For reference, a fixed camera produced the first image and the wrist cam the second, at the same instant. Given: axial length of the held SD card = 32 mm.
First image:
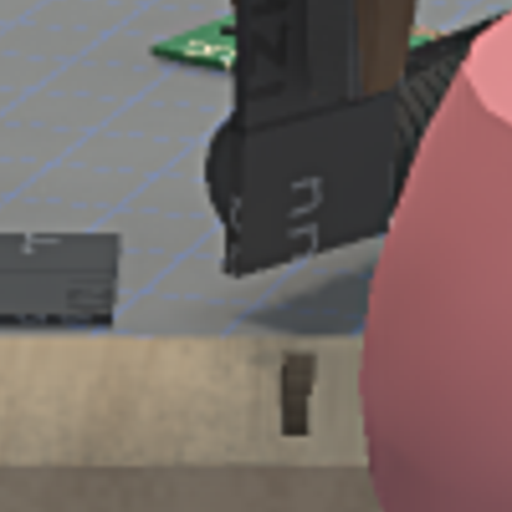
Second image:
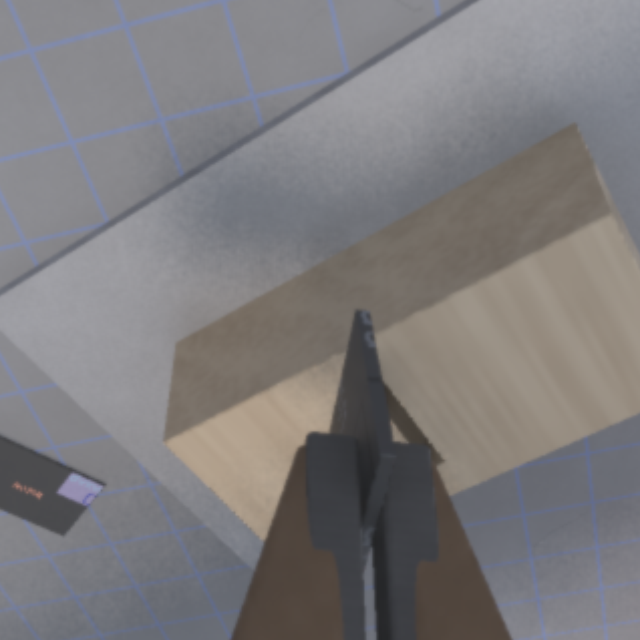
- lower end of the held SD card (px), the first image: [306, 253]
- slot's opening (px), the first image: [295, 393]
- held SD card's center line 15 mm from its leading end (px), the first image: [314, 123]
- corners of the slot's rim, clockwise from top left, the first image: [283, 353], [313, 353], [308, 435], [277, 435]
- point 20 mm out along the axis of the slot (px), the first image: [294, 215]
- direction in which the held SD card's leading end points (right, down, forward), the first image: [-0.06, 0.93, 0.37]
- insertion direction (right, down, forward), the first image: [0.00, 0.93, 0.37]
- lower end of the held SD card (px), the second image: [347, 376]
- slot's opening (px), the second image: [401, 420]
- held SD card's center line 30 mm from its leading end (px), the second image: [367, 514]
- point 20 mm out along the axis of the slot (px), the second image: [410, 505]
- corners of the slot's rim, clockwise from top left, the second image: [355, 375], [372, 367], [445, 462], [429, 469]
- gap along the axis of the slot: 9 mm
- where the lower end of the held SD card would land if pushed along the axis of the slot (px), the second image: [345, 340]
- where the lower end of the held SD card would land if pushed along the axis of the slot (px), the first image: [307, 331]
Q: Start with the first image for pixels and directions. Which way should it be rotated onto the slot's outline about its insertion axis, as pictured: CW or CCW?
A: CCW
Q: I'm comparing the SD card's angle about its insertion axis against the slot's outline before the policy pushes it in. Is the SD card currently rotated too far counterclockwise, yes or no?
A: No.
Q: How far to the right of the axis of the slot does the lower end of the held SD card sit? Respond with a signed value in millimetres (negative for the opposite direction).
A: 1
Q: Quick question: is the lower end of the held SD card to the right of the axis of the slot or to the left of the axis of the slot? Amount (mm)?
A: right, 1 mm
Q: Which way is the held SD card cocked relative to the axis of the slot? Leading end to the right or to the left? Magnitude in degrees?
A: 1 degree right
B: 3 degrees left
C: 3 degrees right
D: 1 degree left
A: B
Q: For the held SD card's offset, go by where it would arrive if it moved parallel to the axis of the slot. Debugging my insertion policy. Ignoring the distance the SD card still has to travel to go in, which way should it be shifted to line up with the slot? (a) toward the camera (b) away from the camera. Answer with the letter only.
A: a
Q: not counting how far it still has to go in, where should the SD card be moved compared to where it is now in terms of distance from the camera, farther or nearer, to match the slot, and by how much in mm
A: nearer, 19 mm
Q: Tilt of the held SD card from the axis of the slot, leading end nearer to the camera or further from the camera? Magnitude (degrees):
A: 0 degrees
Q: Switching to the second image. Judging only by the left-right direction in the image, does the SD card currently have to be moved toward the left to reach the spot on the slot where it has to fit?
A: No
